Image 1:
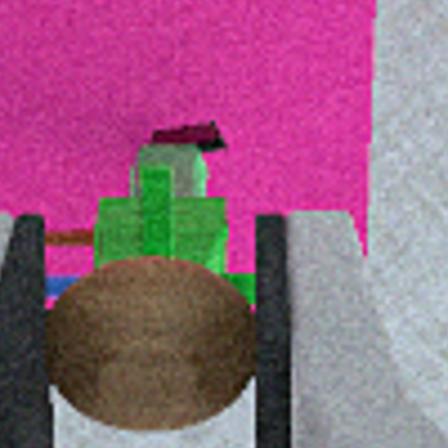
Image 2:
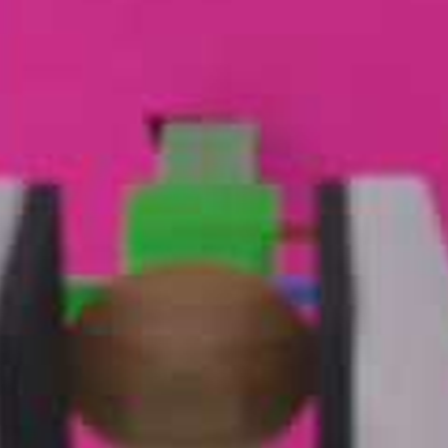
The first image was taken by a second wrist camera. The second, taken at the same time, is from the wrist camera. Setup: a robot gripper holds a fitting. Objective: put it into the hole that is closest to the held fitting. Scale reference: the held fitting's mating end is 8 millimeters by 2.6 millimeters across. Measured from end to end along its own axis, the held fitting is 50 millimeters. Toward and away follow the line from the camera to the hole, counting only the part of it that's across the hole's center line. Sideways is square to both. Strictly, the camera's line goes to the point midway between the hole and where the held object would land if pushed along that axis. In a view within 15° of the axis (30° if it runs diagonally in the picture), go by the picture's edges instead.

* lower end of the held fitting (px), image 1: x=169, y=156
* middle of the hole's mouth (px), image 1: x=184, y=141
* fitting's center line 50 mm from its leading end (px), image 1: x=148, y=383
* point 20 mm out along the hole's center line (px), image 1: x=243, y=240
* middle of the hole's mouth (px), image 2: x=193, y=137
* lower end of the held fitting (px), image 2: x=210, y=134
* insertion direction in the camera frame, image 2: [0.26, -0.19, 0.95]
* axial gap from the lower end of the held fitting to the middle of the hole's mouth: 1.4 mm
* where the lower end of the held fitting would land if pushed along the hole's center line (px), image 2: x=215, y=131
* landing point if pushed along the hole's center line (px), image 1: x=165, y=150
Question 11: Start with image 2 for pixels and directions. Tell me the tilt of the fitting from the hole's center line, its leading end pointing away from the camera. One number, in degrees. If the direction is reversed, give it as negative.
10
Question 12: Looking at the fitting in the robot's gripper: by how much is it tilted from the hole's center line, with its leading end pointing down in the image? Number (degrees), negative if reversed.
-18
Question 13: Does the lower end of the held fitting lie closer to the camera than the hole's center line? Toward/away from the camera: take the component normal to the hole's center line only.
yes
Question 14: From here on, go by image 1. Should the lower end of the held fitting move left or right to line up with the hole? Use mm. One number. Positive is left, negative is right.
-2.2
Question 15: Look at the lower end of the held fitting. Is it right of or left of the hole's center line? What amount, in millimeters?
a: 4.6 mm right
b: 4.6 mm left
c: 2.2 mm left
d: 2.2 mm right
c
